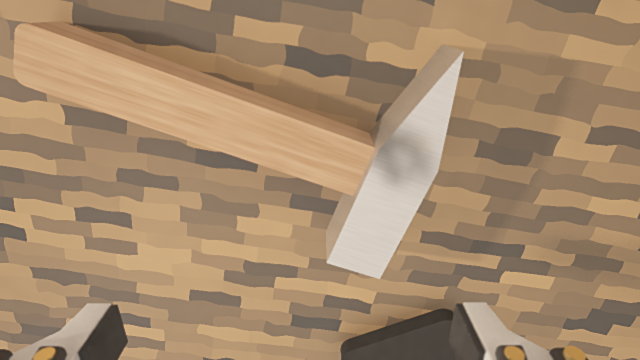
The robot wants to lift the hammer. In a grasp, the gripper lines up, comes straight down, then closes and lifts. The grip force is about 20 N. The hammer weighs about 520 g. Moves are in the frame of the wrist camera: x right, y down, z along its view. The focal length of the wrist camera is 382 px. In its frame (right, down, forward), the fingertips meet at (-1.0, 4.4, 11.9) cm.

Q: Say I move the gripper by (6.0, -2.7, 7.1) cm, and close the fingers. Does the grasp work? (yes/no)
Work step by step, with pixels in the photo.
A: Open fingertips: (318, 214) and (523, 214)
Their height above the table: 0.8 cm
Way in: clear.
The fingers overlap it by 1.9 cm from their tips.
Width at the pads: 2.8 cm
Once gripped, the pads press on it about 5° from head-on.
Weight: about 520 g
Center of mass: (372, 177), 2.2 cm horizontally from the middle of where it's gripped
The pads can hold that.
Answer: yes
